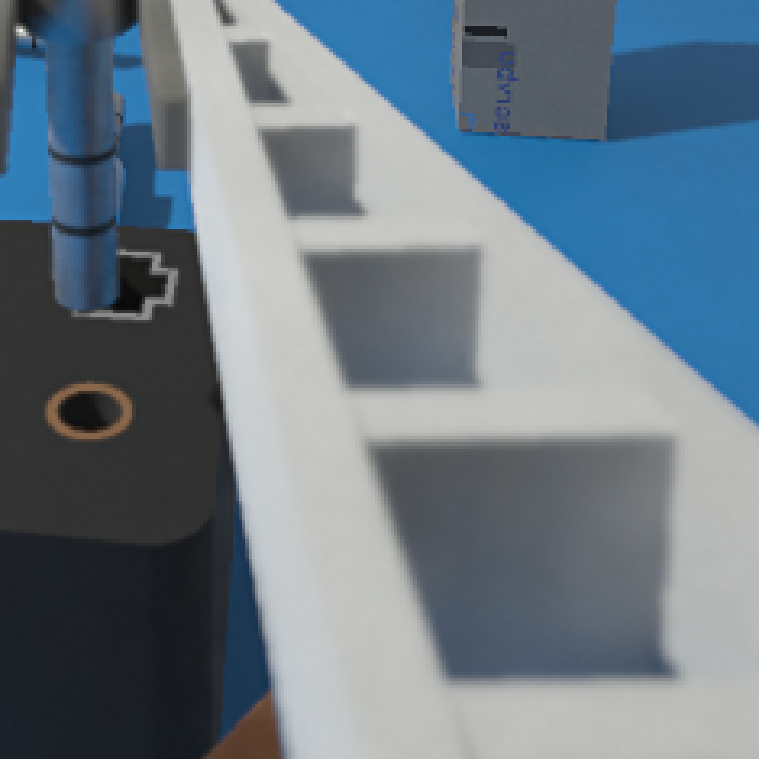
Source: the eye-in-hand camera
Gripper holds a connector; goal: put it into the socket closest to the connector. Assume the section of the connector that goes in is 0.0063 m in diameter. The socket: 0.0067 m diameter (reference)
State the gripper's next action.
It's lined up and straight, so guide it straight in.
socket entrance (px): (89, 411)
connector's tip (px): (86, 300)
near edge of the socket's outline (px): (90, 432)
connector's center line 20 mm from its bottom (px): (81, 117)
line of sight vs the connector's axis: 57°
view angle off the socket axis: 53°
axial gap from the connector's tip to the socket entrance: 13 mm
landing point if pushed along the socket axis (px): (90, 411)
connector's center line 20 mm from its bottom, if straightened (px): (80, 117)
